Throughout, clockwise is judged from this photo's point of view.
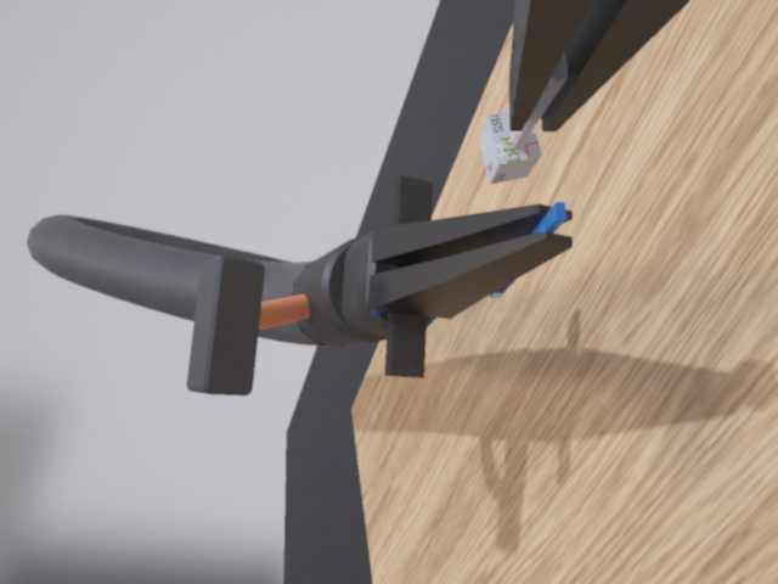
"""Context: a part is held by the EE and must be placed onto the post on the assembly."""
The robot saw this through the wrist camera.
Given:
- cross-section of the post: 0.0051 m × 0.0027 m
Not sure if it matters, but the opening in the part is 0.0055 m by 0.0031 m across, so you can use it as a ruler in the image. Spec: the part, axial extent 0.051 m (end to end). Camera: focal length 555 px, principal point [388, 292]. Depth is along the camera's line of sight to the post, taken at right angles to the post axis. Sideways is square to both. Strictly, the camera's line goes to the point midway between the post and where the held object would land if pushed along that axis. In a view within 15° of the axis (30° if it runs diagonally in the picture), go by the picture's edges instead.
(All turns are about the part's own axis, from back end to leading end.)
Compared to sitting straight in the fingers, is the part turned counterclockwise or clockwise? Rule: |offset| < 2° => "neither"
counterclockwise
